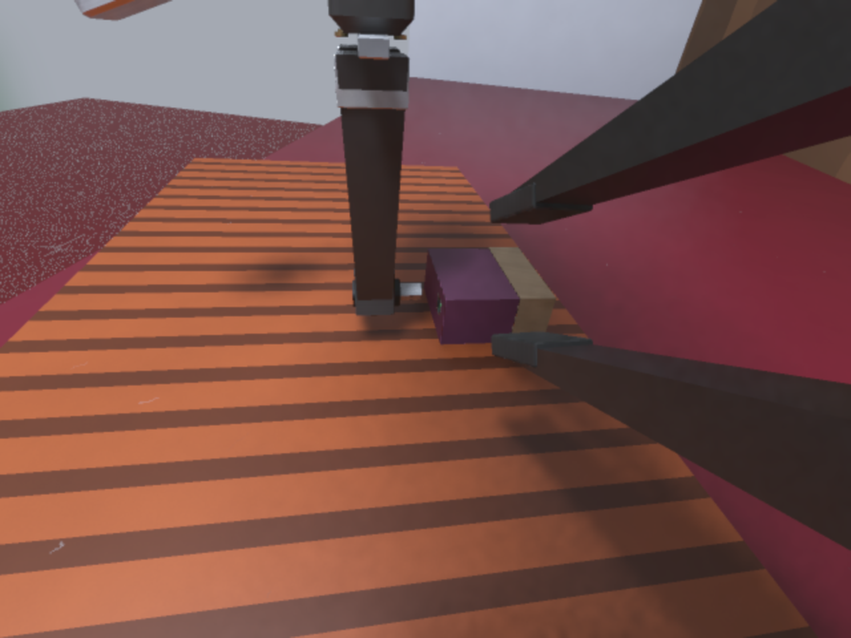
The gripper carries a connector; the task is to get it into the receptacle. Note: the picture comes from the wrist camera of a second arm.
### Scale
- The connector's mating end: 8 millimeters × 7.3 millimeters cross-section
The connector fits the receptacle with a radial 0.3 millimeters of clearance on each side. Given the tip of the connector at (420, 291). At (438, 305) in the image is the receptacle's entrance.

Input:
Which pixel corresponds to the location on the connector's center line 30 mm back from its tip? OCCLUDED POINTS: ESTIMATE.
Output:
(367, 293)
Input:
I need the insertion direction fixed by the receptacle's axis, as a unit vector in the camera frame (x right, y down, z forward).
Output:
[0.99, -0.02, 0.16]
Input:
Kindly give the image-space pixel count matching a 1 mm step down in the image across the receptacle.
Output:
1.7
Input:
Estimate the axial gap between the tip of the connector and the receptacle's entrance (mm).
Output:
10.7 mm
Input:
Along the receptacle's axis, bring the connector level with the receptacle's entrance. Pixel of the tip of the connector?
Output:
(439, 291)
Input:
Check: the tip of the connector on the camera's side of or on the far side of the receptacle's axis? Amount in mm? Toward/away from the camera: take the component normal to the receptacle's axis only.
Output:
Can't tell exactly from this view: somewhere between 10.0 mm to the camera's side and 6.0 mm to the far side. I'd look again from closer, or from another side.
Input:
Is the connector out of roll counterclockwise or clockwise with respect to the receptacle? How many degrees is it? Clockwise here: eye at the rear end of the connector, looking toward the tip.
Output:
Unclear from this view: probably between 46 degrees clockwise and 1 degree clockwise. I'd look again from closer, or from another side.
